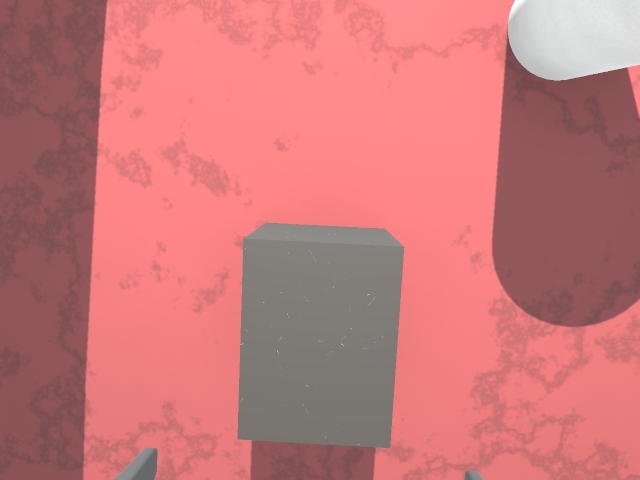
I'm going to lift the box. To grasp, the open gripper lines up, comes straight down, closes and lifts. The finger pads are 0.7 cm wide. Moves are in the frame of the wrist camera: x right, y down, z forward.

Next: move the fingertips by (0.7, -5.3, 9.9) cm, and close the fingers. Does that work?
Yes.

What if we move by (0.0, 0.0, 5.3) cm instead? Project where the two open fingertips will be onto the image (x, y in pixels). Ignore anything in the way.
(209, 389) and (417, 404)

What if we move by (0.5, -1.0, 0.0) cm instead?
(180, 417) and (487, 439)
